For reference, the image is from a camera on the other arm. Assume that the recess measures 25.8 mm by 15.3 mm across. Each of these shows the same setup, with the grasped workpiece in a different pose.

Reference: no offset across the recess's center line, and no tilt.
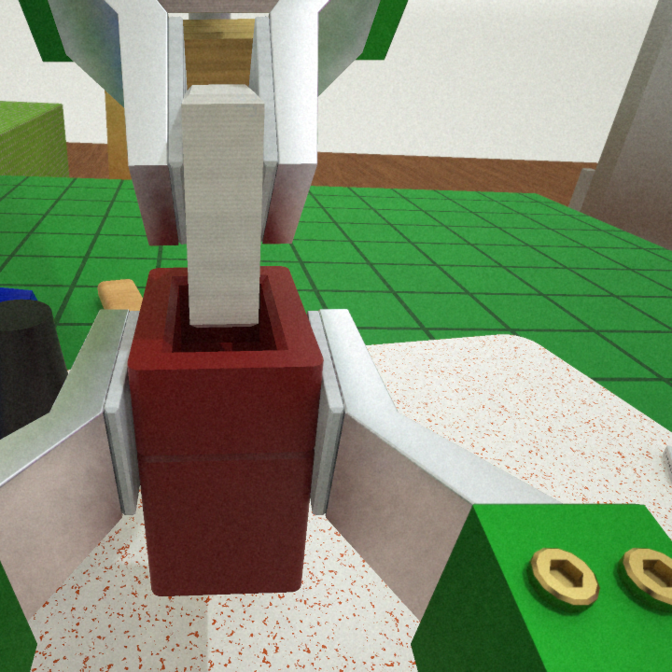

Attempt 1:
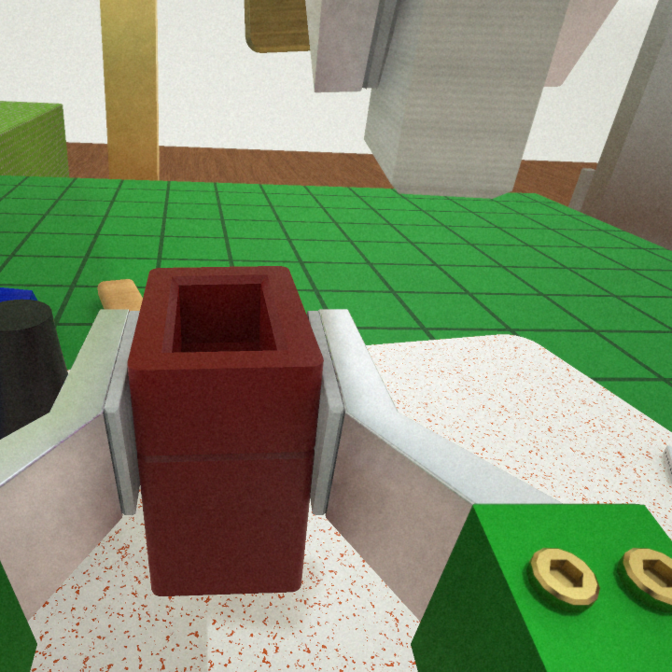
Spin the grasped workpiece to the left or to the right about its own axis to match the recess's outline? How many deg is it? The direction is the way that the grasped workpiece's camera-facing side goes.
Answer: Right, 8°
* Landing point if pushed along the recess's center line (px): [386, 386]

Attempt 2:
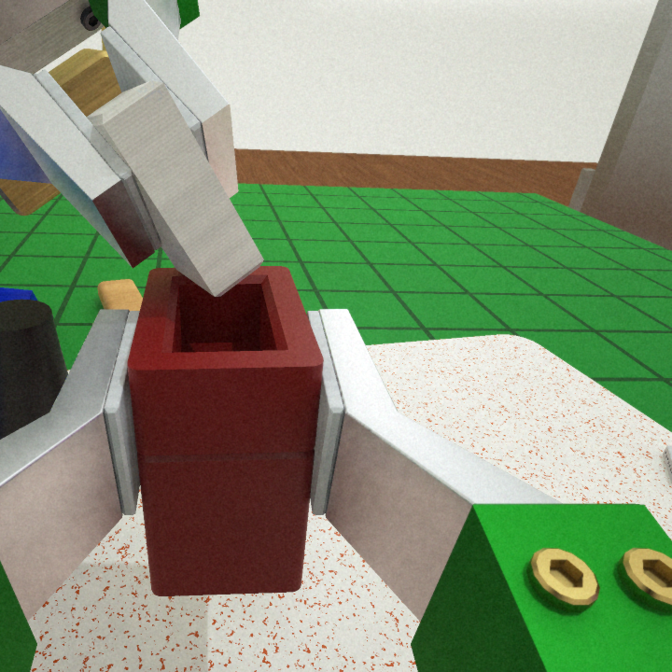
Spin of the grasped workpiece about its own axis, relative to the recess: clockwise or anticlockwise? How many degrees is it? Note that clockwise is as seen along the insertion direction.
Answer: Anticlockwise, 22°
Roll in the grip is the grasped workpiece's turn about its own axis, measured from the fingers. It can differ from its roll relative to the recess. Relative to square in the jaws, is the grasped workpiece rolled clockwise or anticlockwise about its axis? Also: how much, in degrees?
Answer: 0°
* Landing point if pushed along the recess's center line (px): [219, 286]

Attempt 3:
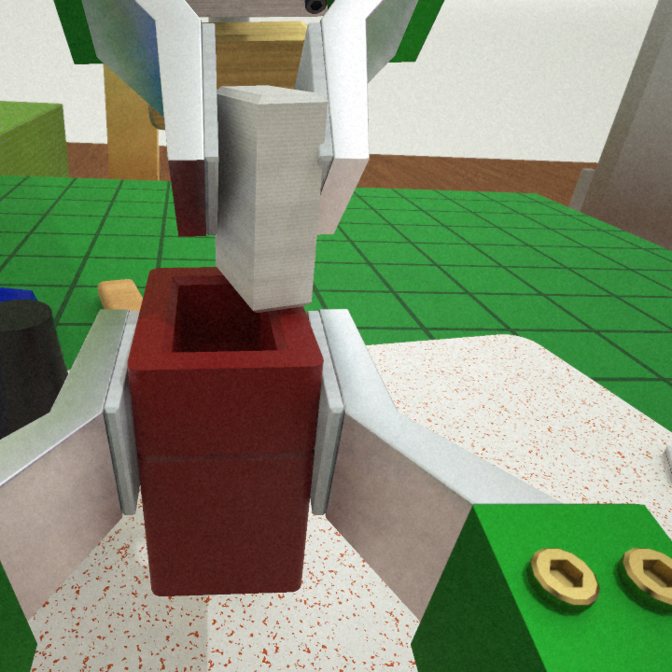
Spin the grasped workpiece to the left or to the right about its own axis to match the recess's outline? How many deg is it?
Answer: Left, 15°
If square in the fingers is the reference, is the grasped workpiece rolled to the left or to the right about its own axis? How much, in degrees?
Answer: Right, 15°
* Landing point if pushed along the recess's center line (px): [259, 291]
